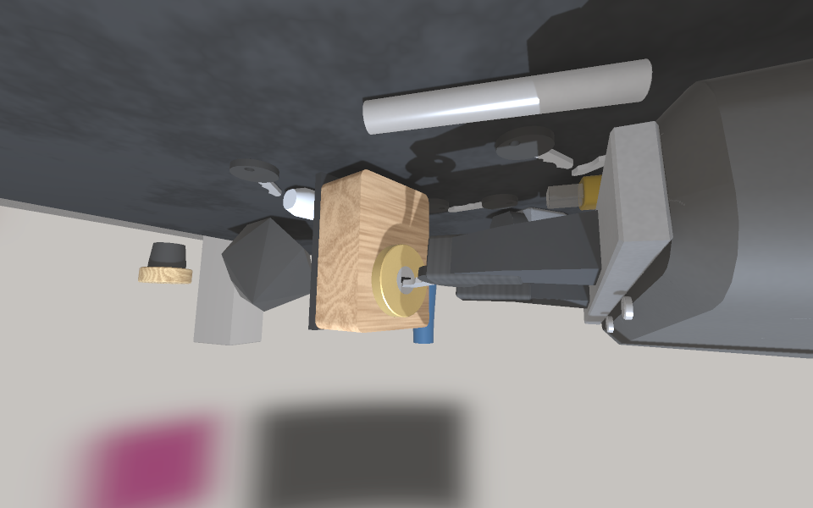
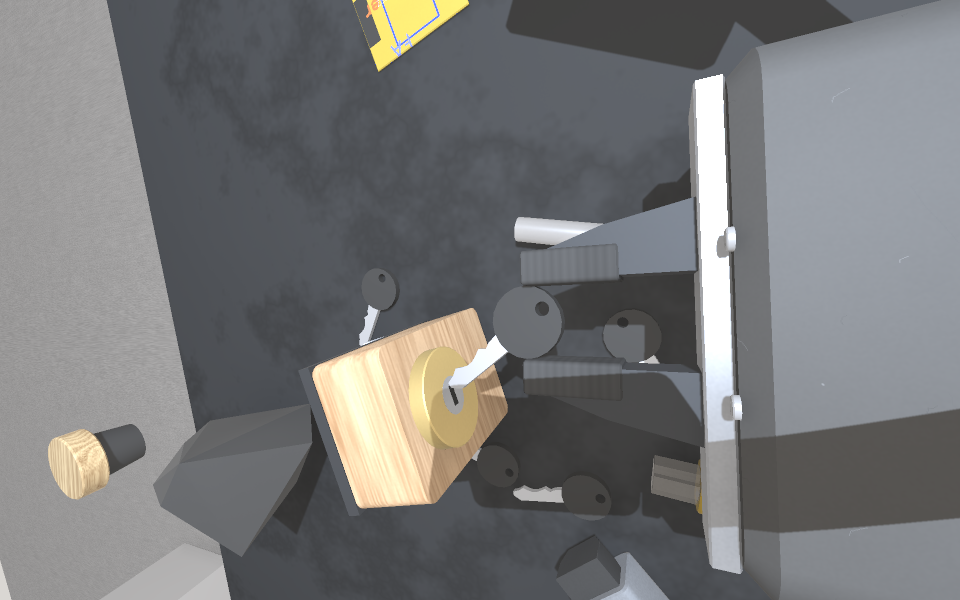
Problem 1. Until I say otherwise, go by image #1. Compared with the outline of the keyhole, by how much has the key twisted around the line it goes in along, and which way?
Clockwise, 9°.

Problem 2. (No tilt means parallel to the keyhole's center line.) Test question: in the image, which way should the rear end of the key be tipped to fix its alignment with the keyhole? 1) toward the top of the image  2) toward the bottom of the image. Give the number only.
2

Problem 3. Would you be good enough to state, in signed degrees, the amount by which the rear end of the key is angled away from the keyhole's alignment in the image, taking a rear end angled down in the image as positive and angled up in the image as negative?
-4°

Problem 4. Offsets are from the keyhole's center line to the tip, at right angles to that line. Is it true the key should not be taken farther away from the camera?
No

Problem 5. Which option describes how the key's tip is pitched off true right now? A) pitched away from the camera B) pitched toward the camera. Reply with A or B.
A

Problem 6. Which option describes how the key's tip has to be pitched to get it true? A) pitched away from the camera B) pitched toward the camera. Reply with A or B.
B

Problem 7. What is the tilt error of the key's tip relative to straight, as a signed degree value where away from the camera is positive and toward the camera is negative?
+22°

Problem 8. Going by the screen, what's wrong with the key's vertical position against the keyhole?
It's low

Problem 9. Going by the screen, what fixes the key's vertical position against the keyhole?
Bring it higher

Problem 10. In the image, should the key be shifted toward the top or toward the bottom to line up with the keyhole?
Toward the top
